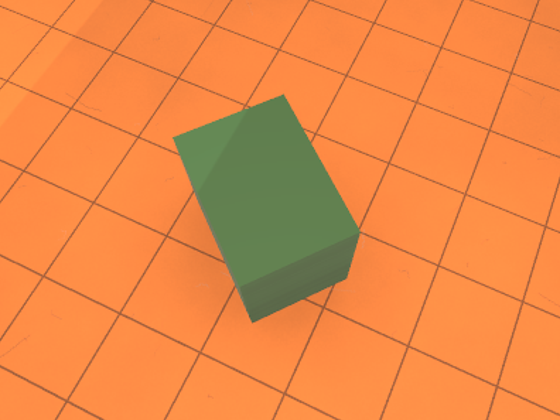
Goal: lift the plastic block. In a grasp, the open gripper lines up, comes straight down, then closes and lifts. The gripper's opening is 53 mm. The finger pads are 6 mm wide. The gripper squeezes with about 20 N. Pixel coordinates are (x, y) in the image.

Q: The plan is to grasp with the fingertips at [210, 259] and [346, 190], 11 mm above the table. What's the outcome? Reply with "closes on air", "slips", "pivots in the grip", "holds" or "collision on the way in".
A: holds
